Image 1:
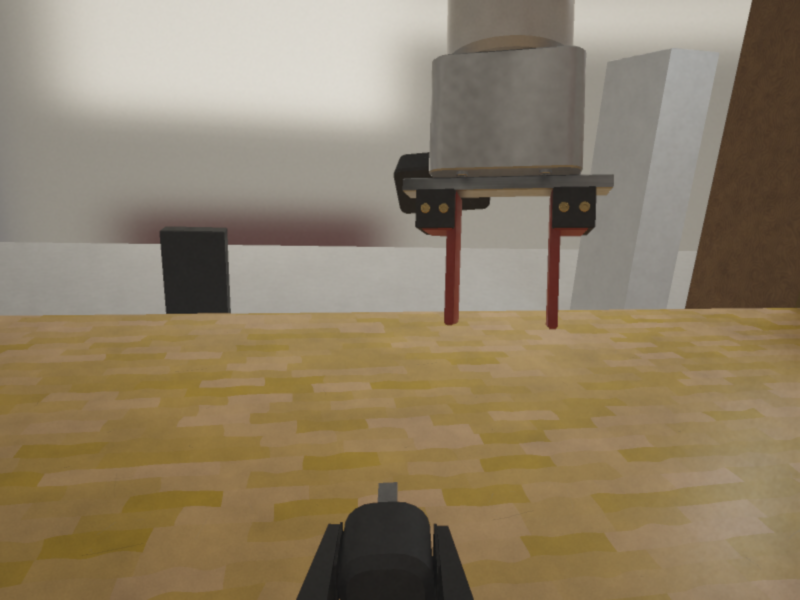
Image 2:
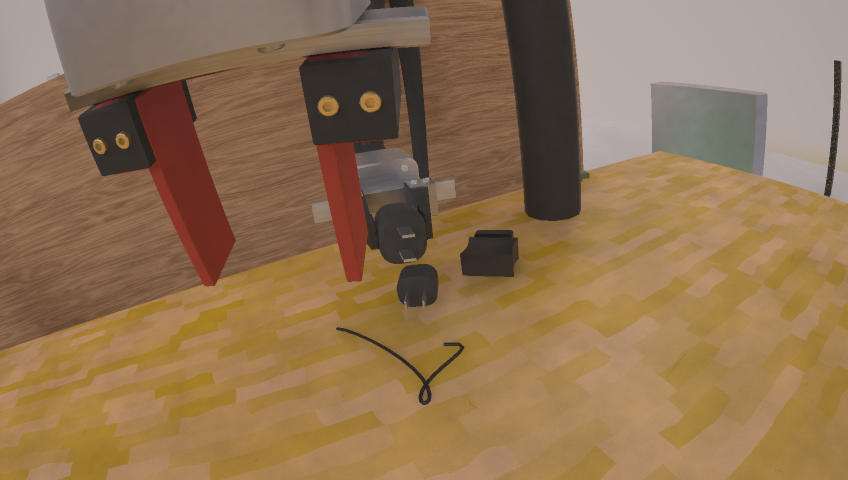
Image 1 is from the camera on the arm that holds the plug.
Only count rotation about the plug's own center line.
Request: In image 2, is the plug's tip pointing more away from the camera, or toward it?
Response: Toward
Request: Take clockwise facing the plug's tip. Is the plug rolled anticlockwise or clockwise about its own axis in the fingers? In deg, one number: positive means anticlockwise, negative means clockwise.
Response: -4
